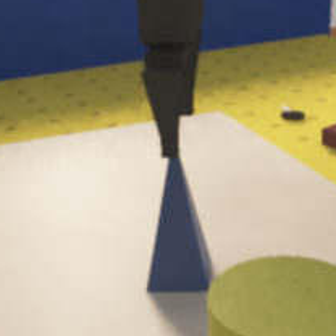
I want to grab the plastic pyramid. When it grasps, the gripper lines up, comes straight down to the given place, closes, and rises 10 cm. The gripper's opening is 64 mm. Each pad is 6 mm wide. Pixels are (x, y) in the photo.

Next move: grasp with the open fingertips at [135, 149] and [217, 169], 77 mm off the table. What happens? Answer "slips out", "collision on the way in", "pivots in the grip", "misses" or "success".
slips out
